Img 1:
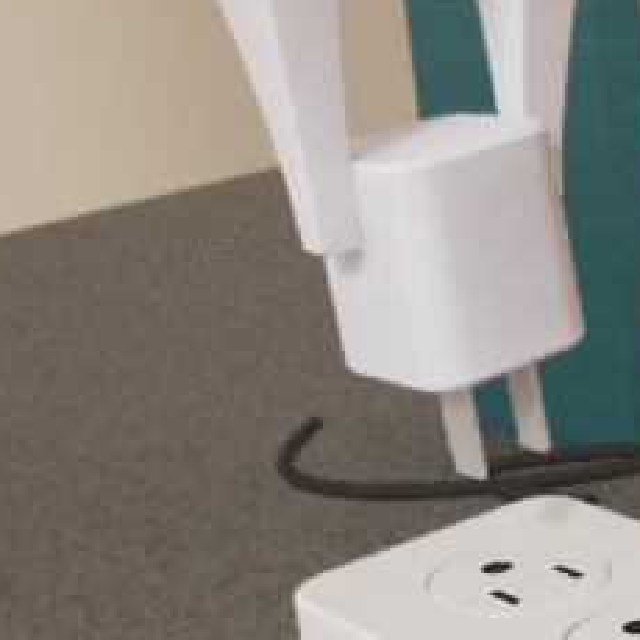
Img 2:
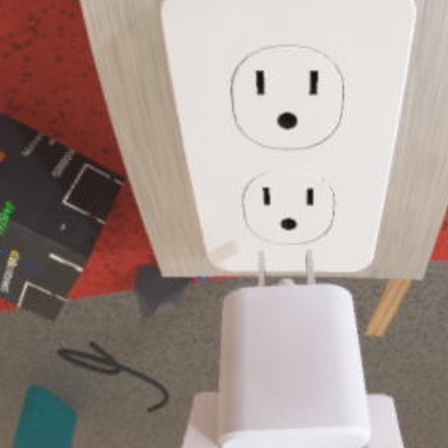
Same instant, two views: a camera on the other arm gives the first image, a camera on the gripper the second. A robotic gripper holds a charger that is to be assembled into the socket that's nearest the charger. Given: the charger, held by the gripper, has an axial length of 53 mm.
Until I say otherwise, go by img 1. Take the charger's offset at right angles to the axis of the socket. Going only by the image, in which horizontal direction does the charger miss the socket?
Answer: Leftward

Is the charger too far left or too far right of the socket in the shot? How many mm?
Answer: Left, 2.9 mm

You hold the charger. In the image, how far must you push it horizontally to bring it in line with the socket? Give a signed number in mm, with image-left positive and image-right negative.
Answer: -2.9 mm

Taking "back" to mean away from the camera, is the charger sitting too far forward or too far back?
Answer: too far back

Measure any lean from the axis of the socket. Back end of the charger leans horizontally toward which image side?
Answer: Left

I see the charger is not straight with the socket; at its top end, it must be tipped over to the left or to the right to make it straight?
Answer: It must be tipped to the right.
